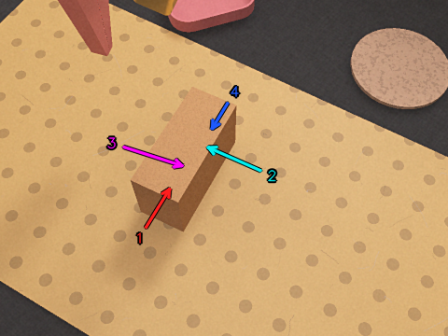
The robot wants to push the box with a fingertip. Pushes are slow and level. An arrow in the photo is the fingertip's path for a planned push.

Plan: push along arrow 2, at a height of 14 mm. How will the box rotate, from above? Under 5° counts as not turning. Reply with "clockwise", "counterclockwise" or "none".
counterclockwise
